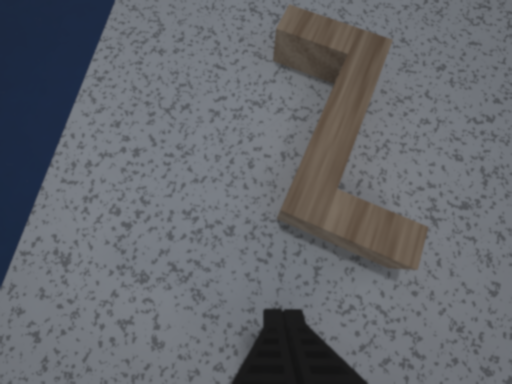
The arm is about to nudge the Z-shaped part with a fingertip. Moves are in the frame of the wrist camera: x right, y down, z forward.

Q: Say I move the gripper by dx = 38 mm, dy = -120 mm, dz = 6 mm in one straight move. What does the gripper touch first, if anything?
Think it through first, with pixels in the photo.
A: Path of the gripper's tip: (282, 322) to (364, 49)
Height above the table: 10 mm to 37 mm
After 36 mm, a finger hits the Z-shaped part at (324, 228).
Answer: The Z-shaped part
